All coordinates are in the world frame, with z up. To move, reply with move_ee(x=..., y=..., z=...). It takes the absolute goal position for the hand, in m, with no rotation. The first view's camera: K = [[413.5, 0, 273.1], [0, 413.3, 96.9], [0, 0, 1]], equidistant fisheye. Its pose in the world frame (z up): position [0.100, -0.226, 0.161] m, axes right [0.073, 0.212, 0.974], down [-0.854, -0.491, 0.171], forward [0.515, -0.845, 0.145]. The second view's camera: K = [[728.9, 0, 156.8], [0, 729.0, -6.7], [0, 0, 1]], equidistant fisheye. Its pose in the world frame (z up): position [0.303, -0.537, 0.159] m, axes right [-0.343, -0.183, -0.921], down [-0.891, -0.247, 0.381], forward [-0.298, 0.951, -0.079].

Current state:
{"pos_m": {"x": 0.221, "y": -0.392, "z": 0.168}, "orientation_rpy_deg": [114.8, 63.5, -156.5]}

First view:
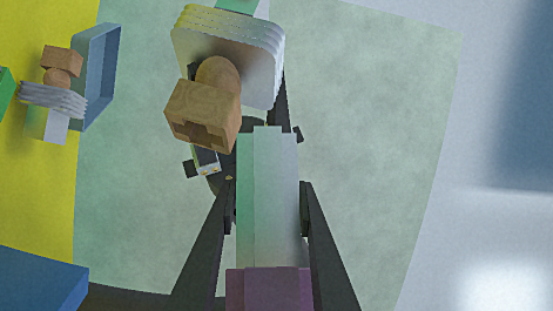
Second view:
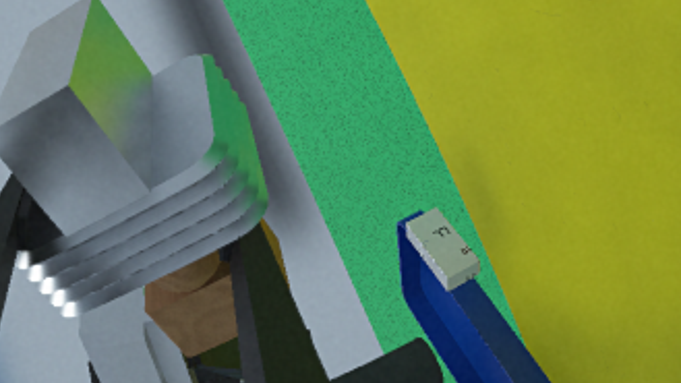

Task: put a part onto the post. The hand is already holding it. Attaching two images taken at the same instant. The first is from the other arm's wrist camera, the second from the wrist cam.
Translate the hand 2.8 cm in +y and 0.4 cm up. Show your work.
Now at {"x": 0.221, "y": -0.392, "z": 0.168}
Move by {"x": 0.000, "y": 0.028, "z": 0.004}
x: 0.221 + 0.000 = 0.221
y: -0.392 + 0.028 = -0.364
z: 0.168 + 0.004 = 0.172
Answer: move_ee(x=0.221, y=-0.364, z=0.172)
